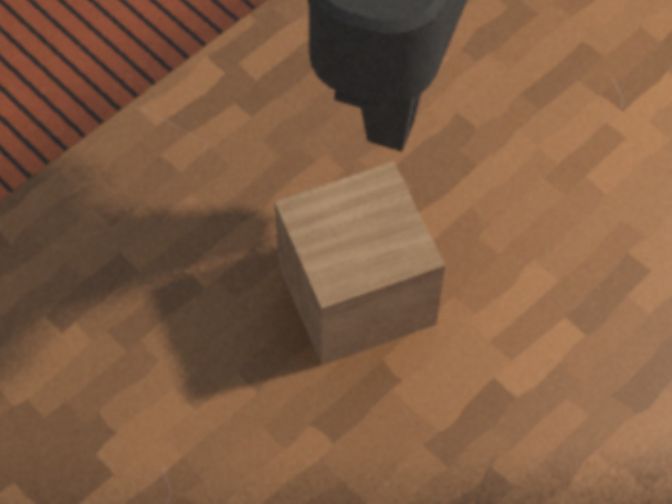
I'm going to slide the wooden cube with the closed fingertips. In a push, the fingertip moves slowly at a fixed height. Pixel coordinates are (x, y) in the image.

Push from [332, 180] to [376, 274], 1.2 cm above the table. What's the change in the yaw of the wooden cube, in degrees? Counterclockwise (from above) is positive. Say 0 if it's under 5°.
-36
